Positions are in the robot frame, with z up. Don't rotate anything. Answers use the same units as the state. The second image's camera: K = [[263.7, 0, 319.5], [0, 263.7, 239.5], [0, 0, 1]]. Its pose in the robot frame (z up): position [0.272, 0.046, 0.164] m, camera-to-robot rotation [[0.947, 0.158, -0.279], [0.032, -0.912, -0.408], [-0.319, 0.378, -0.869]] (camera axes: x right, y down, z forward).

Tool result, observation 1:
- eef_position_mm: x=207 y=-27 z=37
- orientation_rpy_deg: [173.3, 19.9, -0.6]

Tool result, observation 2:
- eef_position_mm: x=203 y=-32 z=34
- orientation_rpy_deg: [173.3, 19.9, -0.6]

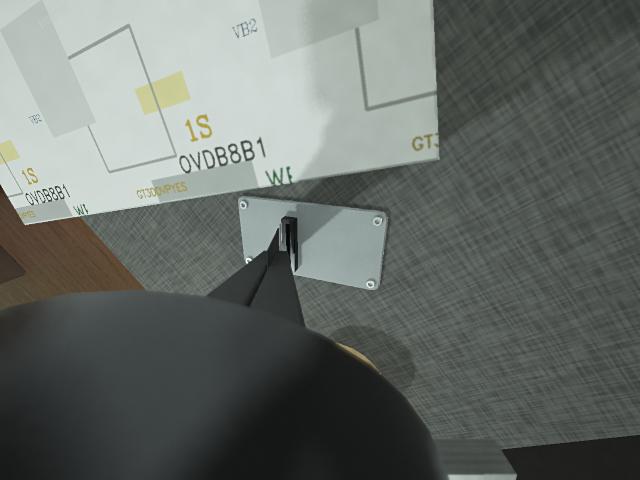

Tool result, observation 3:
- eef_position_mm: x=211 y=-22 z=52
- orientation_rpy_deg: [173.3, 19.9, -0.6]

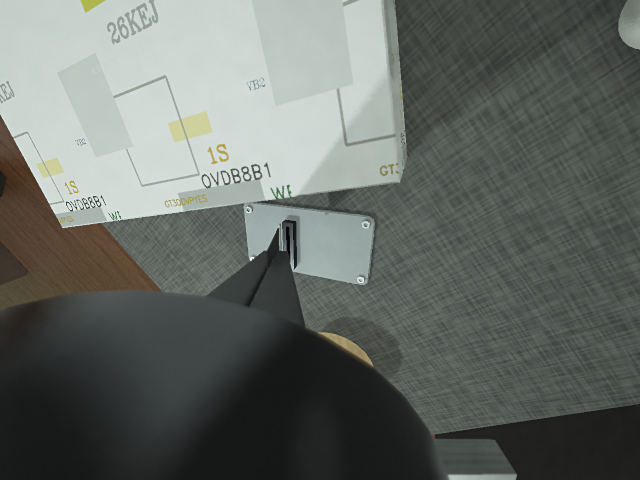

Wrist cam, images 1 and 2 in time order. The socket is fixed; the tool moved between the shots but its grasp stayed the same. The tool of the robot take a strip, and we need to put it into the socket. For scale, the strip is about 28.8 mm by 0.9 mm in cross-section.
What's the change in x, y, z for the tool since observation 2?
x=8 y=10 z=18

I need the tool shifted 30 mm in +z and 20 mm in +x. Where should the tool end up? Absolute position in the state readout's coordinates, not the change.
x=231 y=-22 z=82
